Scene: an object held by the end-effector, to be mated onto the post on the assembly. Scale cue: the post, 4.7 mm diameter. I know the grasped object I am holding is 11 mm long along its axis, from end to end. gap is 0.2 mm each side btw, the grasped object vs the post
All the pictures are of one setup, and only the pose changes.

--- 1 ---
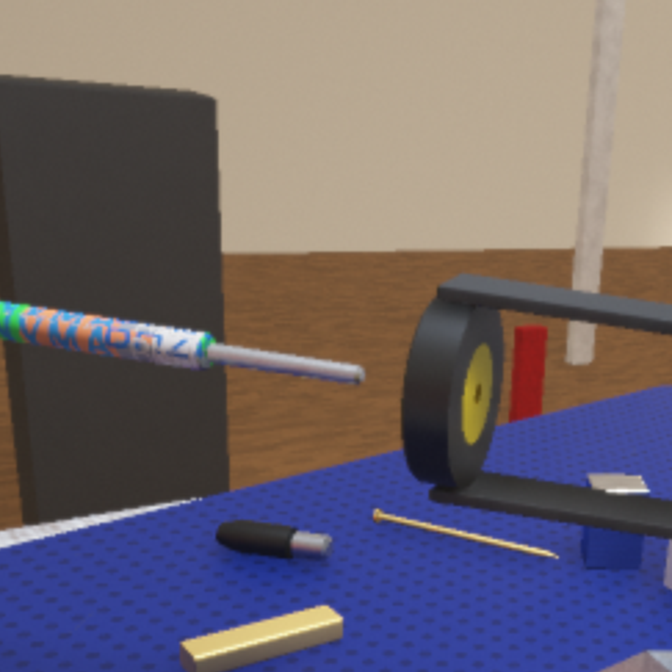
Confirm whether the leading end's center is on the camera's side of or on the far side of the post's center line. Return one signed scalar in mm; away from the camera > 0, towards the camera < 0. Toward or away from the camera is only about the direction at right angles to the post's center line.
0.0
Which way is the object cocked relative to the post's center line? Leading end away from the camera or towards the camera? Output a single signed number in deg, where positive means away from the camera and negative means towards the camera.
0
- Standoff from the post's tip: 17.3 mm

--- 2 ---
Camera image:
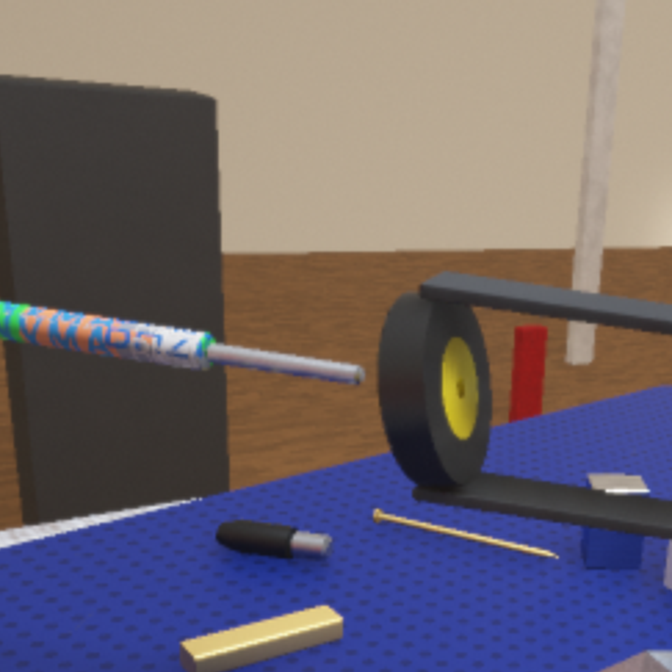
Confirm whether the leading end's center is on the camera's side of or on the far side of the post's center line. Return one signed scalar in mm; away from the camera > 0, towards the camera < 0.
-1.6
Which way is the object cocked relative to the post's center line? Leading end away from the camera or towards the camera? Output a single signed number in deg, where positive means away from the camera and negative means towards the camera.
+4
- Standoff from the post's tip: 13.9 mm

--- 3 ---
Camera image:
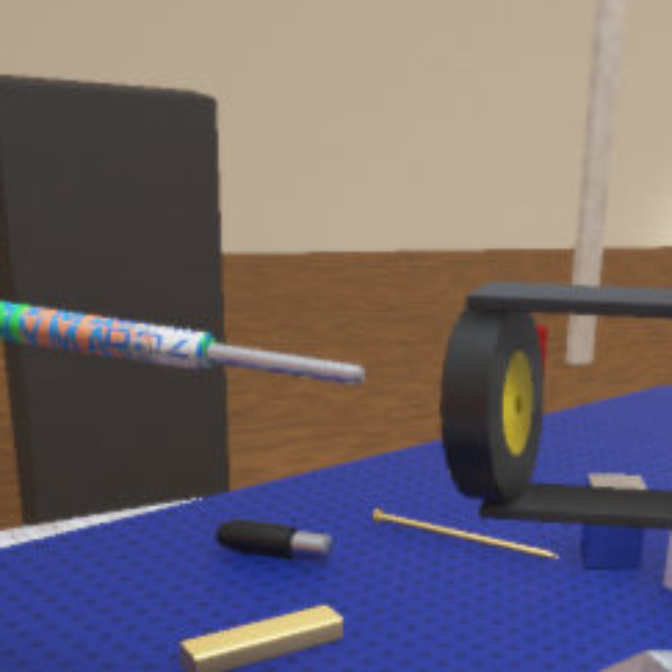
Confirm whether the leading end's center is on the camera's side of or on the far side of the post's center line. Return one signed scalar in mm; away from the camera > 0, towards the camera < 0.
-6.0
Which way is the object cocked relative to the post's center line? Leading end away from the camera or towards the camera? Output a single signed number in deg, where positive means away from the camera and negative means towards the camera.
+3
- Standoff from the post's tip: 28.8 mm

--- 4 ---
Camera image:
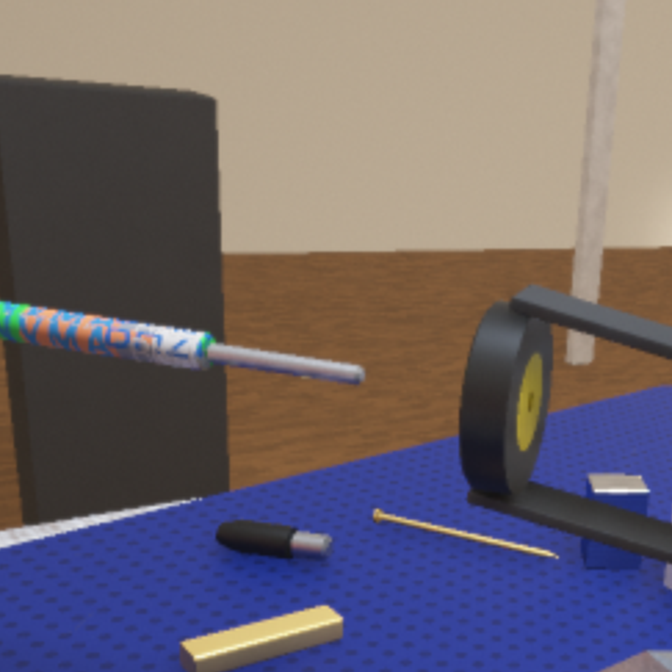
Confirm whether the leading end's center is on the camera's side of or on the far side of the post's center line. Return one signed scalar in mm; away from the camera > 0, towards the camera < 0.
+3.7
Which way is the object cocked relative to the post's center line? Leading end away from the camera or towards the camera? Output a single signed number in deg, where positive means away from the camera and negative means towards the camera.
0
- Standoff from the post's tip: 29.2 mm
